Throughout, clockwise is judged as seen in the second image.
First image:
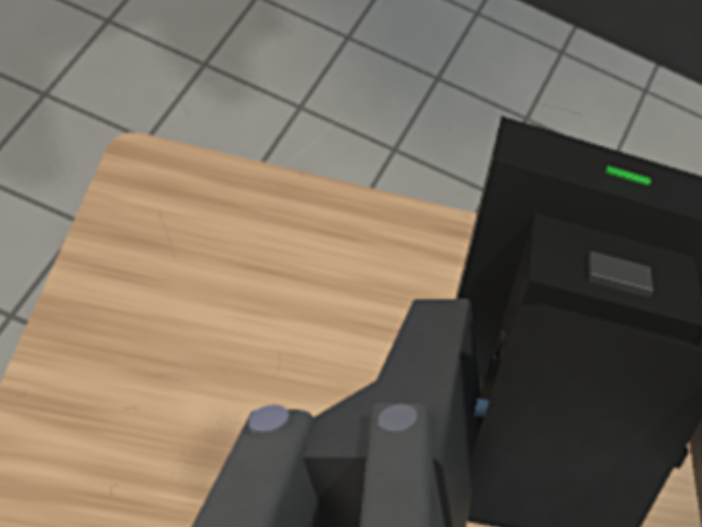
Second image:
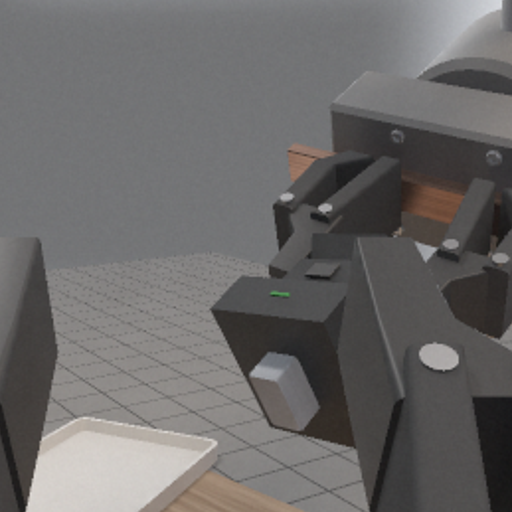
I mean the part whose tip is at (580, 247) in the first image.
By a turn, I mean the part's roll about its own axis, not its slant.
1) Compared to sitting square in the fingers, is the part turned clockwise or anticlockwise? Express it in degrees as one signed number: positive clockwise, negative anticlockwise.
-17
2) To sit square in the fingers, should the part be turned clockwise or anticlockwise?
Clockwise
